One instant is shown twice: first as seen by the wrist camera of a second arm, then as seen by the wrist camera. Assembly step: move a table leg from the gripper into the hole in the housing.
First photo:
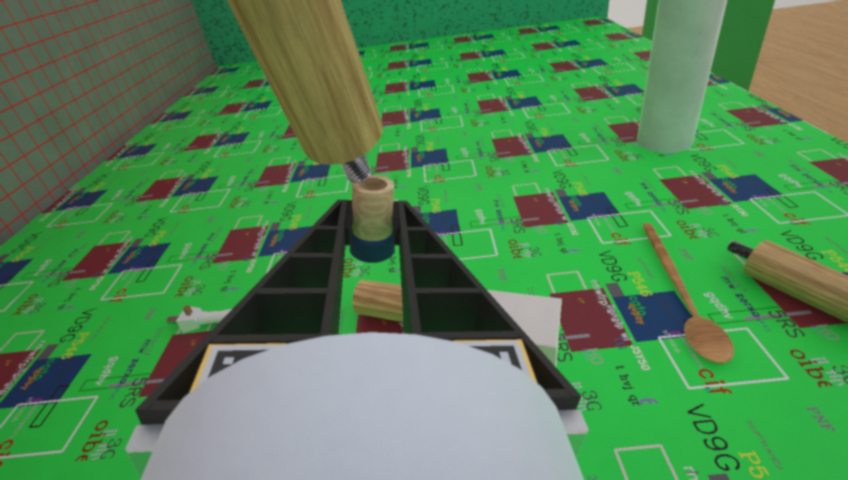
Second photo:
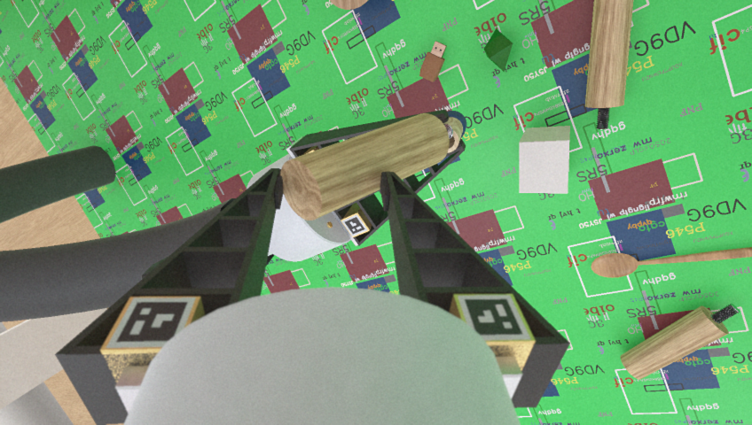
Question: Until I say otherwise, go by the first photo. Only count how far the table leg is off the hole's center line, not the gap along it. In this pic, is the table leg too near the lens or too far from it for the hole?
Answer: Too far

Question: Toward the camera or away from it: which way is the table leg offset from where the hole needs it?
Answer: Away

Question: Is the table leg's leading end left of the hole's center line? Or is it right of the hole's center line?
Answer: left

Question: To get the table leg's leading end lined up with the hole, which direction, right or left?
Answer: right

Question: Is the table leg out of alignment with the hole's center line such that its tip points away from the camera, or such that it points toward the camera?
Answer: away

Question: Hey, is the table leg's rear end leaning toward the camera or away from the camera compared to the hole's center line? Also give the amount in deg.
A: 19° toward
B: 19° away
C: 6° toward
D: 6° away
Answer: A
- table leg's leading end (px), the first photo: (359, 174)
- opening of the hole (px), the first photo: (372, 184)
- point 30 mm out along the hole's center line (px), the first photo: (373, 107)
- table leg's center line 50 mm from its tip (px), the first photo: (311, 60)
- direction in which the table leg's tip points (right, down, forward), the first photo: [0.18, 0.58, 0.79]
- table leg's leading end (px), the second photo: (446, 131)
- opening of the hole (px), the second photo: (445, 140)
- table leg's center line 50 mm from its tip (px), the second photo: (394, 152)
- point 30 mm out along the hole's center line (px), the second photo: (437, 160)
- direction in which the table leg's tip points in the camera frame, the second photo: [0.66, -0.36, 0.66]
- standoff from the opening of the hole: 2 mm
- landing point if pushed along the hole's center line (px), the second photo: (447, 130)
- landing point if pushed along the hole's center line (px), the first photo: (359, 179)
